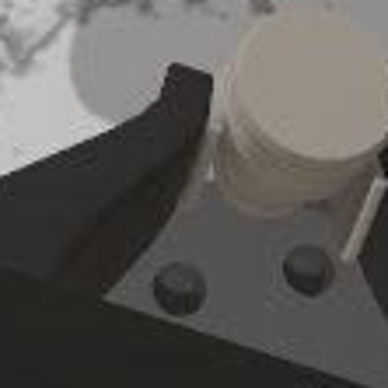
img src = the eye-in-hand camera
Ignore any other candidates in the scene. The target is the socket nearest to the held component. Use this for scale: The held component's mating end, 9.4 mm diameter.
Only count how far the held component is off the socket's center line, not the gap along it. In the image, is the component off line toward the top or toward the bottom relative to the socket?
Toward the top

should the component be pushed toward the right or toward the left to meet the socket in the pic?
toward the left
